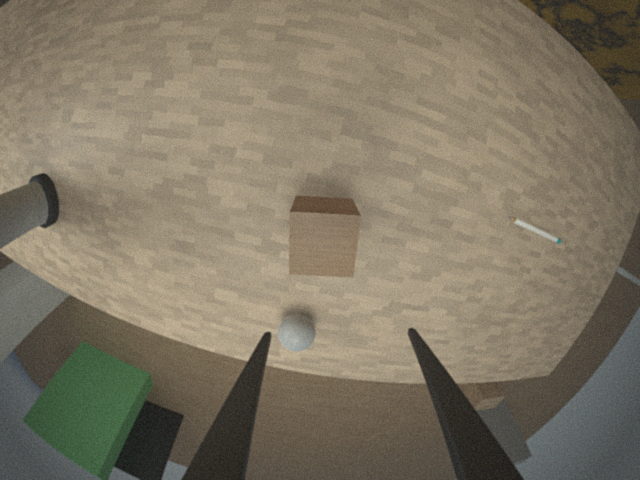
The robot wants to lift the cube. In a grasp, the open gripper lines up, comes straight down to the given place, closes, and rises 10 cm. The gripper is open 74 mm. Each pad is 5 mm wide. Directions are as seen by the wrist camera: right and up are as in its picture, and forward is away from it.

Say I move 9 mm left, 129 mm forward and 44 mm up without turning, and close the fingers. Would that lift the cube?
Yes

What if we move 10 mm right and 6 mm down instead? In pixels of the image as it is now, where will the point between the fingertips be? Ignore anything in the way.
(360, 343)

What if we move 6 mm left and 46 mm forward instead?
(327, 311)

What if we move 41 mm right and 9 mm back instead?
(420, 336)

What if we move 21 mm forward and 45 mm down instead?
(336, 385)

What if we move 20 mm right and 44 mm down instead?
(373, 400)

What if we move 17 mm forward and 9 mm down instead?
(338, 339)

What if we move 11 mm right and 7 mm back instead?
(362, 338)

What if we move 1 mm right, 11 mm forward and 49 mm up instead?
(342, 241)
